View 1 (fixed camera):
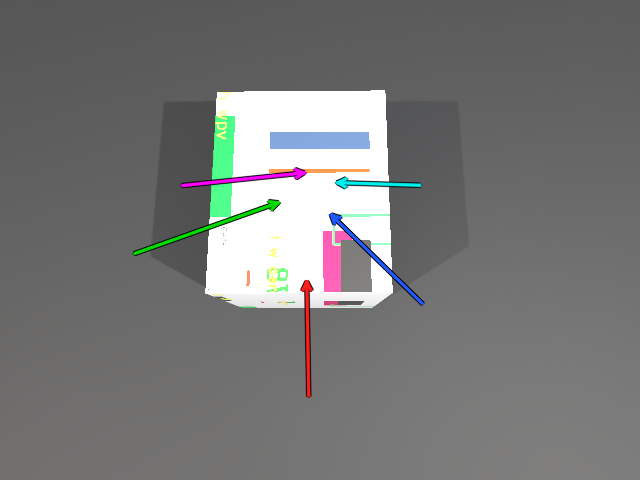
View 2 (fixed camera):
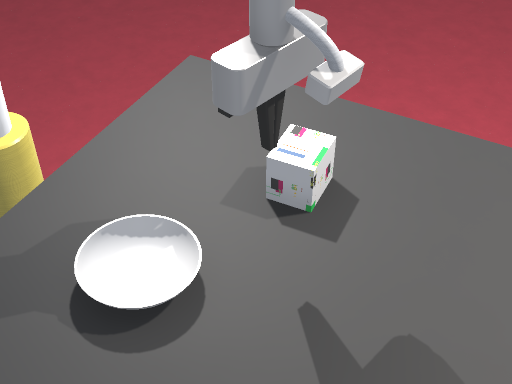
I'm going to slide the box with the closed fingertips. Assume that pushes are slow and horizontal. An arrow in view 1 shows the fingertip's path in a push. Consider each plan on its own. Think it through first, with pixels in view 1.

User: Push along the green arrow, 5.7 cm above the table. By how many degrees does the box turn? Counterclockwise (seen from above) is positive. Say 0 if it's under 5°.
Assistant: Center of mass: (304, 213)
Path: (134, 253) to (278, 202)
The line of the push goes through the center of mass.
That leaves almost no lever to turn it.
Answer: 0

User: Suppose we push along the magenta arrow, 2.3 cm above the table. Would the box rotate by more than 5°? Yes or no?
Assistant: Center of mass: (304, 213)
Path: (182, 185) to (303, 172)
Looking along the push, its line passes 2.2 cm left of the center of mass.
Pushing on the left turns it clockwise.
Answer: Yes
